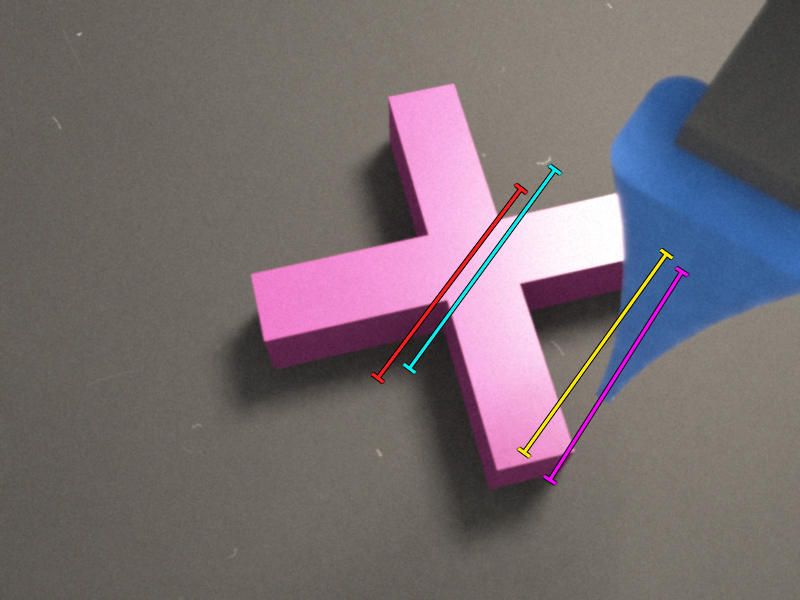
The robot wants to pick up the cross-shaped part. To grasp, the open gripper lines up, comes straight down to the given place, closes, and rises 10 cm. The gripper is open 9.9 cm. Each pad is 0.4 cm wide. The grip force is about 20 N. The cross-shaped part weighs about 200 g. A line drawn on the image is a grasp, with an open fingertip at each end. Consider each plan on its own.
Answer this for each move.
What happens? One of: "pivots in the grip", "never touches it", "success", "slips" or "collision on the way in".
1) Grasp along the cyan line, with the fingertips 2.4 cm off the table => success
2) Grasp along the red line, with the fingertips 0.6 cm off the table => success
